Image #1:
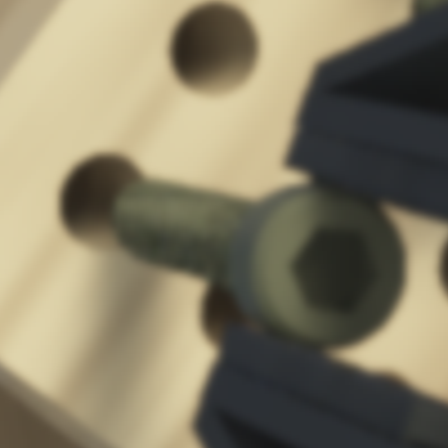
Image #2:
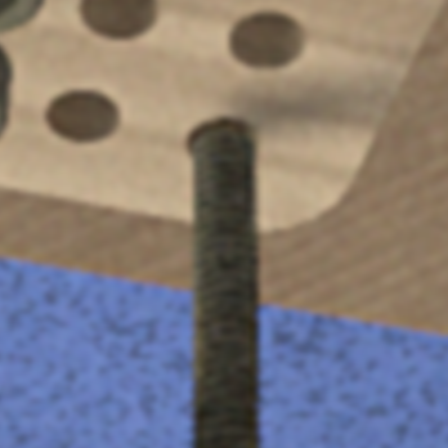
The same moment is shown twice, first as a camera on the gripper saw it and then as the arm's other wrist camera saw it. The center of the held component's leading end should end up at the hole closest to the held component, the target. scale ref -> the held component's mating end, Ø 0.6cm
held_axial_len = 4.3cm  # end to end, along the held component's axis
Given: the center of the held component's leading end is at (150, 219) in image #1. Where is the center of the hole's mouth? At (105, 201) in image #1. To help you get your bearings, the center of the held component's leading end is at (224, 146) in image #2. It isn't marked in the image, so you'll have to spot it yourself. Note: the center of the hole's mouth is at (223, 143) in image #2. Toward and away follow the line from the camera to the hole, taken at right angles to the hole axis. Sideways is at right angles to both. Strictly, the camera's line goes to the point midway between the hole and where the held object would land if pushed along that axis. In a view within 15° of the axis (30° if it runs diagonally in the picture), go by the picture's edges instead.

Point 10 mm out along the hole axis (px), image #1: (153, 218)
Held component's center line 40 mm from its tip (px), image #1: (318, 265)
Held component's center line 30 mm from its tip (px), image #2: (226, 438)
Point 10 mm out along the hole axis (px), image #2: (225, 223)
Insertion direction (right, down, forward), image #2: [-0.02, -0.73, 0.69]
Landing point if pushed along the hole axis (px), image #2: (224, 124)
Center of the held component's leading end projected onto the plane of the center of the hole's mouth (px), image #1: (137, 214)

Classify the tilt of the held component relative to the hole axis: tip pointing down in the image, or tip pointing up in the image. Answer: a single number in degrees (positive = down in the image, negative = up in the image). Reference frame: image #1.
1

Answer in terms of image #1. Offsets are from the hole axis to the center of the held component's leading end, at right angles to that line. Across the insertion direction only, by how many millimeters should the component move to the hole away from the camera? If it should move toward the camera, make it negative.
-2.6 mm

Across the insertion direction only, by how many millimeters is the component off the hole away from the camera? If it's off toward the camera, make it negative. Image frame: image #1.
+2.6 mm

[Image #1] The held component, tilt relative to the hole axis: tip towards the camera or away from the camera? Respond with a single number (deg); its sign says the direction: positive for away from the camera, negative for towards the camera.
7

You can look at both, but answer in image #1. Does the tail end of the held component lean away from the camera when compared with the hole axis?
No

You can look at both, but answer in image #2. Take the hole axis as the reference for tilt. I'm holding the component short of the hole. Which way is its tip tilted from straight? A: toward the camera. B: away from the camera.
A
